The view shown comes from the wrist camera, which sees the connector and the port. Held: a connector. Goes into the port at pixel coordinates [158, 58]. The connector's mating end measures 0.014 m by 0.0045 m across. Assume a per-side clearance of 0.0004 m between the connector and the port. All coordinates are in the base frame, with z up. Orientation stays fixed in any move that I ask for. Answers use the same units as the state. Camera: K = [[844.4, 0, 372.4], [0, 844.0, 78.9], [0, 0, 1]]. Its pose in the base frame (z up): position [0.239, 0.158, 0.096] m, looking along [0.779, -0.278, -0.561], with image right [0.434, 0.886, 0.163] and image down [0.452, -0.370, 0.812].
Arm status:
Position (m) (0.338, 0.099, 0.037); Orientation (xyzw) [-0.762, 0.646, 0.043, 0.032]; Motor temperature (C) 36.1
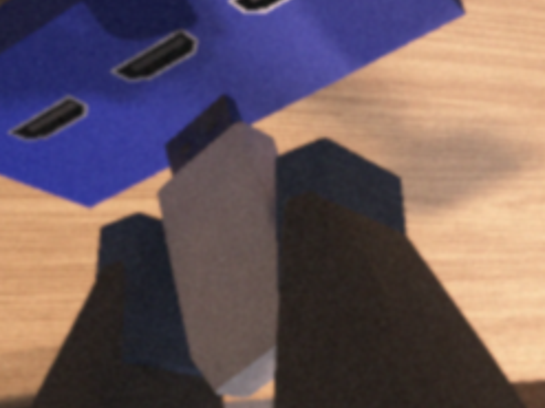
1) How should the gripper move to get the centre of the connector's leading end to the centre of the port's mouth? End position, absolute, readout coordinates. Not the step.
(0.329, 0.097, 0.028)
